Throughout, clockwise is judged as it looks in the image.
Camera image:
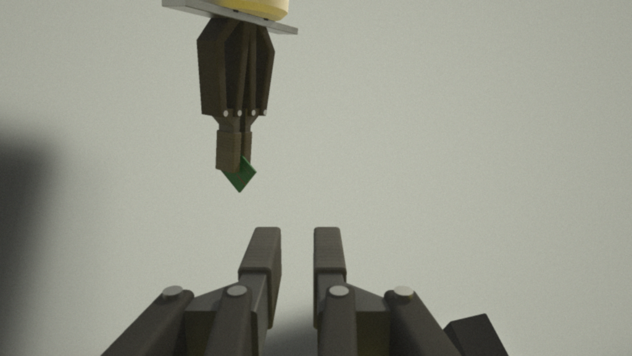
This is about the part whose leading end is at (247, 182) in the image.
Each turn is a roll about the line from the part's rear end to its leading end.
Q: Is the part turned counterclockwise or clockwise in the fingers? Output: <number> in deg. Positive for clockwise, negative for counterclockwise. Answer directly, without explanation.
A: 7
